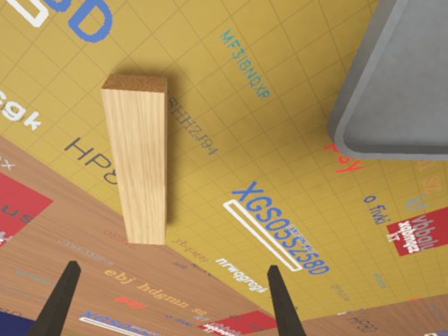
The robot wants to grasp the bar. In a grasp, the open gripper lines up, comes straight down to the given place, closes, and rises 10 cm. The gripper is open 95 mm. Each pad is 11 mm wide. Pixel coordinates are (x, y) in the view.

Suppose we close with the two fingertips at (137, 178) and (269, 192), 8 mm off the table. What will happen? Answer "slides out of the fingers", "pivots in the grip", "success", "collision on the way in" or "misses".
collision on the way in
